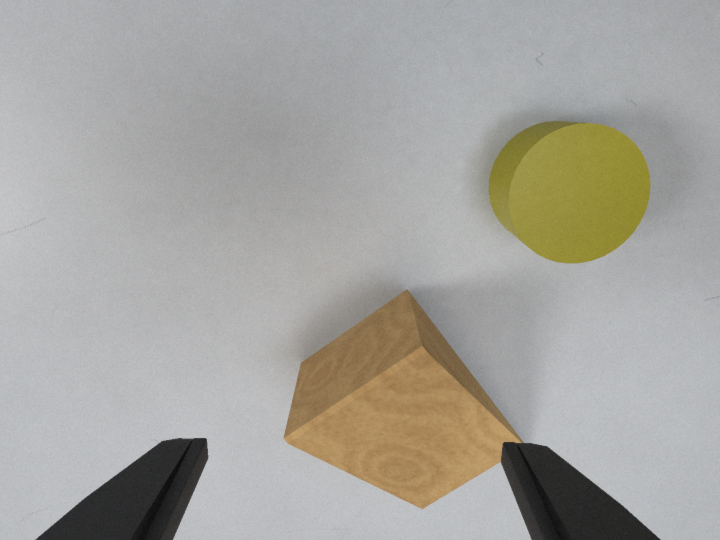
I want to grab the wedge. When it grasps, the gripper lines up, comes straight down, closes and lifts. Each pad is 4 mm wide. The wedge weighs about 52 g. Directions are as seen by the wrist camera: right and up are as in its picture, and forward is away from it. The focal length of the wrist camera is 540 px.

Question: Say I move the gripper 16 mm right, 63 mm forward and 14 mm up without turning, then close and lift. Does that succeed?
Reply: No.

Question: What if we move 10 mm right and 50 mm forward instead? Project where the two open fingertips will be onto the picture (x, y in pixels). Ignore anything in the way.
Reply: [300, 385] and [491, 388]

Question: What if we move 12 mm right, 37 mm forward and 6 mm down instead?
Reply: [299, 422] and [509, 425]

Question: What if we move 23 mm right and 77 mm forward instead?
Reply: [347, 367] and [508, 369]

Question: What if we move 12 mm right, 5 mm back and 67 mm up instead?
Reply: [274, 50] and [582, 56]
